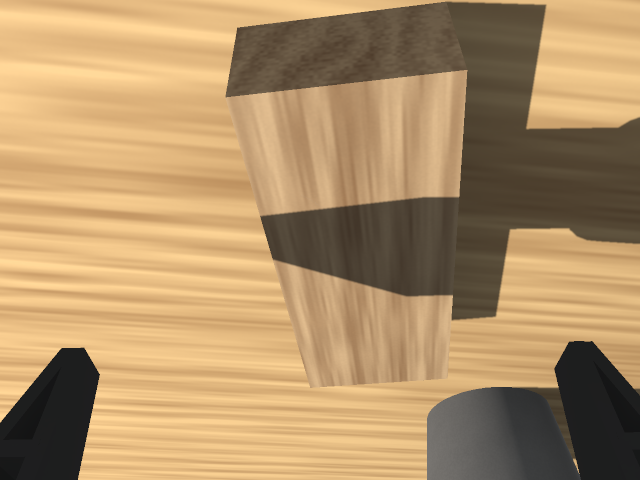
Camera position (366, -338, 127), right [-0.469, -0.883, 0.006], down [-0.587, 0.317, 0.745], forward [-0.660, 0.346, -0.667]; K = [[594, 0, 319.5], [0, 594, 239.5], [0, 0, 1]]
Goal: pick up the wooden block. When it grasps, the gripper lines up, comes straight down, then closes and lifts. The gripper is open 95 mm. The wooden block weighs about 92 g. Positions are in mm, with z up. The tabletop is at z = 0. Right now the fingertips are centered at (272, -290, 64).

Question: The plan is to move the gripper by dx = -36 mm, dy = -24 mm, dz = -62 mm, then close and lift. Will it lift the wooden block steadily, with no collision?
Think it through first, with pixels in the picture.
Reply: Open fingertips: (291, 212) and (611, 207)
Their height above the table: 2 mm
Way in: a finger hits the wooden block at (290, 288).
Answer: No.
